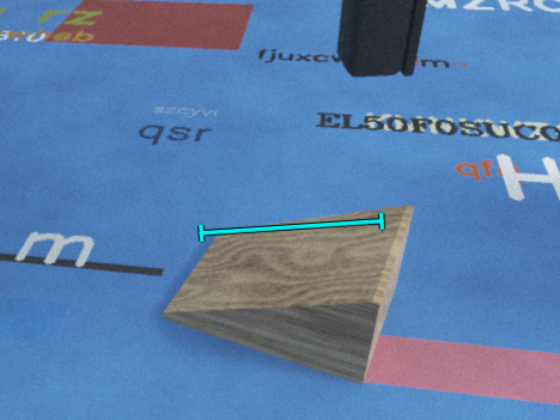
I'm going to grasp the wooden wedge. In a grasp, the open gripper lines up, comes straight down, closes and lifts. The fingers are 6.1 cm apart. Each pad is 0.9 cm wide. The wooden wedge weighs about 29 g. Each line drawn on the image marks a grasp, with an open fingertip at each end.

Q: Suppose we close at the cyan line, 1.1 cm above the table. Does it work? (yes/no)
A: no
